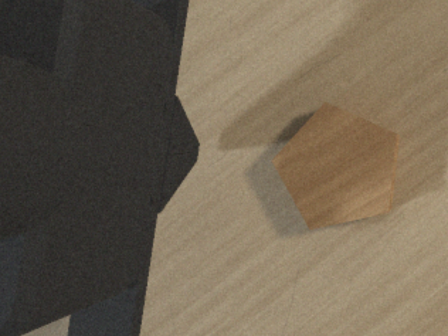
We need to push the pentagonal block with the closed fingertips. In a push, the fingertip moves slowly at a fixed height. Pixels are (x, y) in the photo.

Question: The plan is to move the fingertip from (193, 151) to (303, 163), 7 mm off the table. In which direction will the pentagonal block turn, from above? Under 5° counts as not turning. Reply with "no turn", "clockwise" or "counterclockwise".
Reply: no turn
